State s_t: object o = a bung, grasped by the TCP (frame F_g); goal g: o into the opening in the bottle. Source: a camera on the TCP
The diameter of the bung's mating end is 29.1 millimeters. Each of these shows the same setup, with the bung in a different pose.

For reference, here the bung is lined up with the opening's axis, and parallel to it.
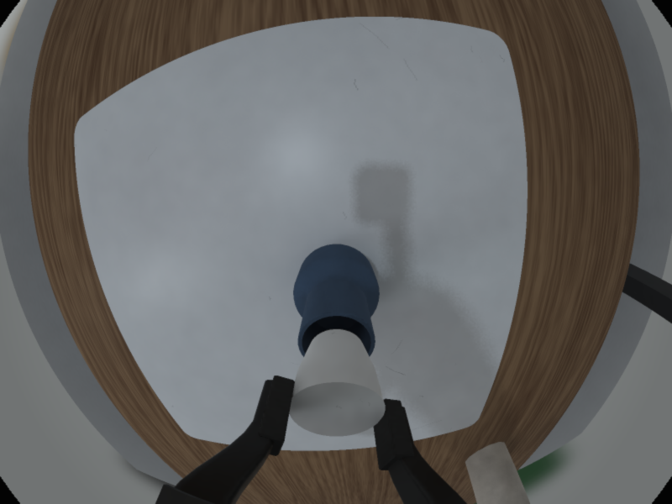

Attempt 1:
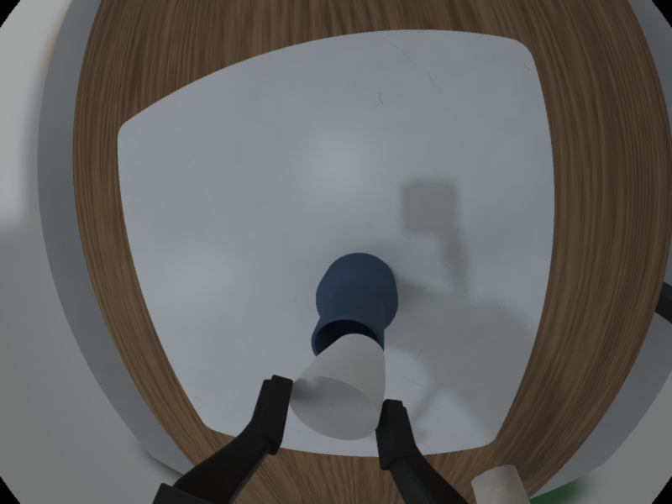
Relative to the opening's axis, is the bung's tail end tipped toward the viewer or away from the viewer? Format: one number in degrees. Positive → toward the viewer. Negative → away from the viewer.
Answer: 1
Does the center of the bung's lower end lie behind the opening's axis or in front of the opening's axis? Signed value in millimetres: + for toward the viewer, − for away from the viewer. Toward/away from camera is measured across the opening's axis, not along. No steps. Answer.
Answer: 2.9
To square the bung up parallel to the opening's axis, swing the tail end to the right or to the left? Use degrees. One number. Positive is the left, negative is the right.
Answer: -10

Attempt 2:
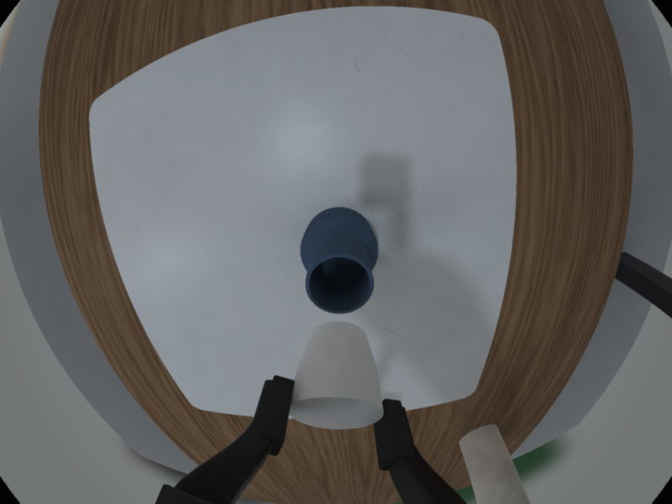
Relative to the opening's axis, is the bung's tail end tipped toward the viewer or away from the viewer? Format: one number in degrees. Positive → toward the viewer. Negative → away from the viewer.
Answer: -12
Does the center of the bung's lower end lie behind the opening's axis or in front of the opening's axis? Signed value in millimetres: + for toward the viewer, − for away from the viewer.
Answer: -8.7
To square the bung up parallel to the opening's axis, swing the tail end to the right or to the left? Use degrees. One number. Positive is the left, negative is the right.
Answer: -2

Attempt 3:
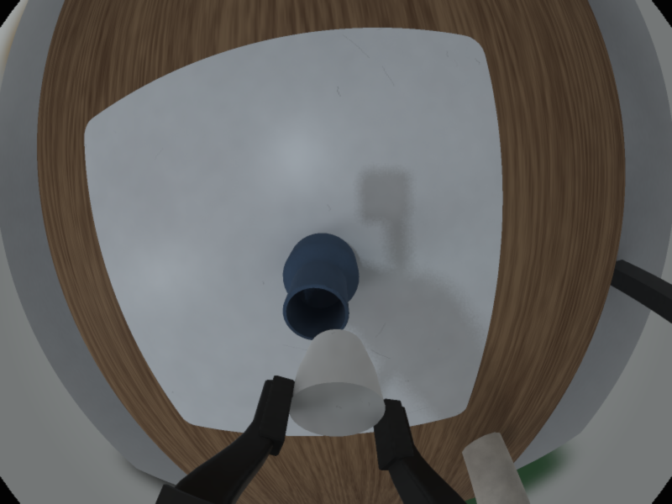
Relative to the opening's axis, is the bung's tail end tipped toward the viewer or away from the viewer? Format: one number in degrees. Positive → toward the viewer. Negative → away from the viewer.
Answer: 0
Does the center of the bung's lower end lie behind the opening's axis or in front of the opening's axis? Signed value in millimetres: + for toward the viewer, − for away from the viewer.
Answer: -1.7
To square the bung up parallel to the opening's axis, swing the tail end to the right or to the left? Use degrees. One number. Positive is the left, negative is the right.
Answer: 0

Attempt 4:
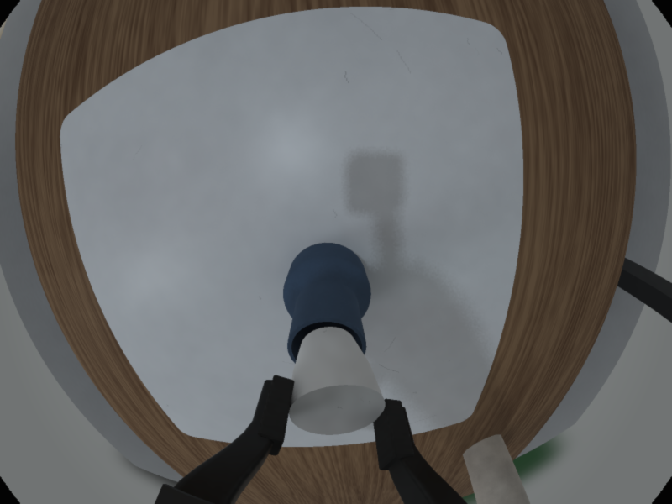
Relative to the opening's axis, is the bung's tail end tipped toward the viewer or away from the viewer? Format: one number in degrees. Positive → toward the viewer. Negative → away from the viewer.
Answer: -1
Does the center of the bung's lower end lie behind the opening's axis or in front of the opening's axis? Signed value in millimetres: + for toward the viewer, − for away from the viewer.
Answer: 2.4
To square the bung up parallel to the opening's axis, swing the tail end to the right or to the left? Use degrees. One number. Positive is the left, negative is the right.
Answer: 5

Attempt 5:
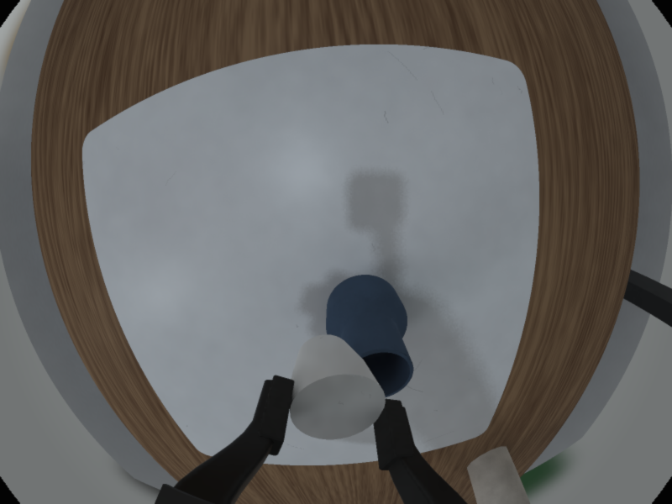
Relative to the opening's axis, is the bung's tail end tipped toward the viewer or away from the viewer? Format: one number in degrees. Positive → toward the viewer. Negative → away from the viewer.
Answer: 4
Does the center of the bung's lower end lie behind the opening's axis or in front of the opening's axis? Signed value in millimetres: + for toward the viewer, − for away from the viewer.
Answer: 17.5
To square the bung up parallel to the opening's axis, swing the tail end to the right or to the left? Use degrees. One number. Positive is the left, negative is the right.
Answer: 10

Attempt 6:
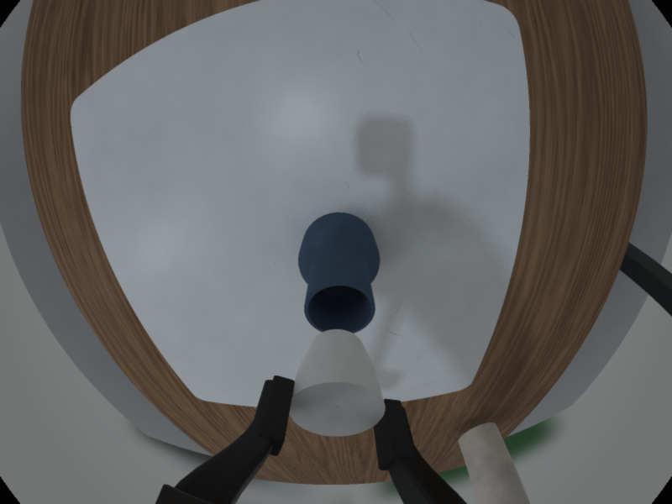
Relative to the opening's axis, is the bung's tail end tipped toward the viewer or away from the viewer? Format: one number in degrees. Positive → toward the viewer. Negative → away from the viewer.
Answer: 10
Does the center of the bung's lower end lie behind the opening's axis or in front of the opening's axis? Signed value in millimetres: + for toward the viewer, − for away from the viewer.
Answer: -4.4
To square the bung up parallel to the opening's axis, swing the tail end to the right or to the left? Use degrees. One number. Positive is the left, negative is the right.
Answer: 0

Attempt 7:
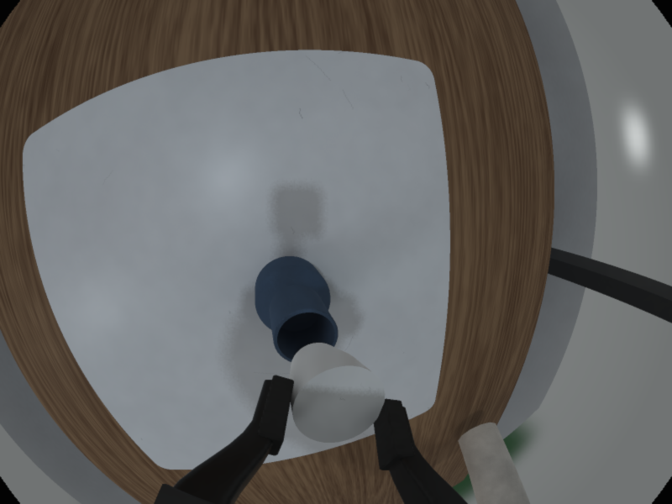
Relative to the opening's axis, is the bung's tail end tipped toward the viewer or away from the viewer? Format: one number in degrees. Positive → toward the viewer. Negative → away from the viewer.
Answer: 13
